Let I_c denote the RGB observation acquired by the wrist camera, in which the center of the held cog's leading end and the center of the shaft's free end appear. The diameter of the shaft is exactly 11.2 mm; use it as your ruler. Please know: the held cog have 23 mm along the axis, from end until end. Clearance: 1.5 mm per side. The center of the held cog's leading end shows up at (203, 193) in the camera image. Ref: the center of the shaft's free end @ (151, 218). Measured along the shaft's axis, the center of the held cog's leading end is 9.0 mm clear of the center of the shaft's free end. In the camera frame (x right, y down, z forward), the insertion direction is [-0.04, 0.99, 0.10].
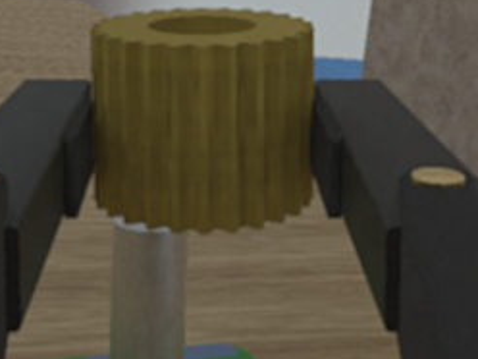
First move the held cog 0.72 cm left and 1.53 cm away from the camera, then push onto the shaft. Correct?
No. Tilt the held cog's tail end 2.5 degrees right, pivoting on its leading end. Then make that move, and slide it straight on.
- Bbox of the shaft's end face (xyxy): [113, 206, 188, 232]
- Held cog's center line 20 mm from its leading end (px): (202, 44)
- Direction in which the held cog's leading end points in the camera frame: [0.01, 0.99, 0.12]
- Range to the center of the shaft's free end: 15.6 cm
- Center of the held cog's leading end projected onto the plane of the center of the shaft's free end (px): (201, 259)
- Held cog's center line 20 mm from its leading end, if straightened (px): (209, 43)
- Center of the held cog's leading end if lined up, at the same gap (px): (153, 159)
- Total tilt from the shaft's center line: 2.8 degrees
